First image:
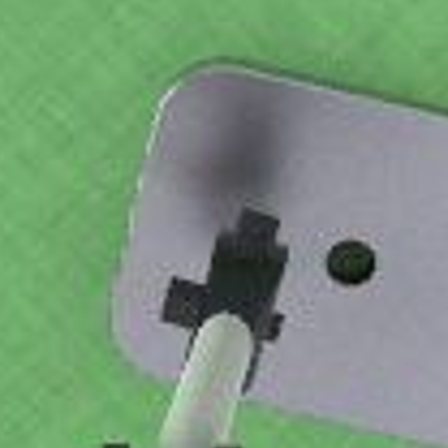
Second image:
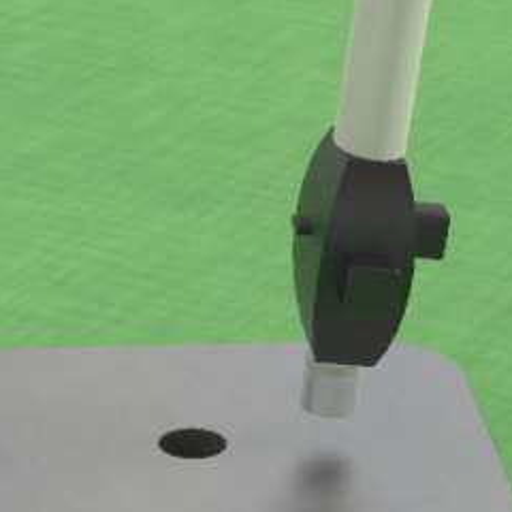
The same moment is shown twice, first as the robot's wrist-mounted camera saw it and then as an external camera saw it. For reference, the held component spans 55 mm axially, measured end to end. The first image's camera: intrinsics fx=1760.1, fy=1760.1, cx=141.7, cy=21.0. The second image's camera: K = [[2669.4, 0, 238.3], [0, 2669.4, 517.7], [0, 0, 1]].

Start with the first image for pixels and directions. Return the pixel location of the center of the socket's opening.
(350, 263)

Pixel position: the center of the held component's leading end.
(254, 252)

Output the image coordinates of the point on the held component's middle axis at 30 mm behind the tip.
(208, 391)

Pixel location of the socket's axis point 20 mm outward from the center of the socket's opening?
(359, 350)

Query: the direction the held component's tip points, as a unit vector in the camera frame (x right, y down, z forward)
[0.20, -0.30, 0.93]

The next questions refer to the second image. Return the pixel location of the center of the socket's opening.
(192, 443)

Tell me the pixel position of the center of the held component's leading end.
(326, 407)

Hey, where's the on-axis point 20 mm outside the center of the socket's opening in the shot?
(195, 205)

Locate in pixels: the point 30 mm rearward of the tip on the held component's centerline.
(386, 36)

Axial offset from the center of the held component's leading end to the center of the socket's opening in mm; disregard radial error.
2.8 mm

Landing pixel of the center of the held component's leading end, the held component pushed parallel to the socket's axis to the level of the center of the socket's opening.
(325, 438)

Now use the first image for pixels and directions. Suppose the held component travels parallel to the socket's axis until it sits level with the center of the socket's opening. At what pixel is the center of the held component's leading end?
(254, 241)

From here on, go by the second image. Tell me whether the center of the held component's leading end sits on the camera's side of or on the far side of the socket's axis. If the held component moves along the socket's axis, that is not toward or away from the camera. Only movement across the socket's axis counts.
Far side

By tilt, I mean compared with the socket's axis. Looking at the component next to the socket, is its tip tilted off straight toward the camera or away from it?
Its tip is tilted off toward the camera.

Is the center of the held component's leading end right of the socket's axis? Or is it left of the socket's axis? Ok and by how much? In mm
Right, 10.5 mm

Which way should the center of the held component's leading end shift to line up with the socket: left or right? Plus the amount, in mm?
Left, 10.5 mm

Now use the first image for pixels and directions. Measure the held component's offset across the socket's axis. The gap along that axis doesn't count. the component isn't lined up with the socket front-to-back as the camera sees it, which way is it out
forward, toward the camera

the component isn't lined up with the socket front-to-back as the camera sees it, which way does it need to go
back, away from the camera
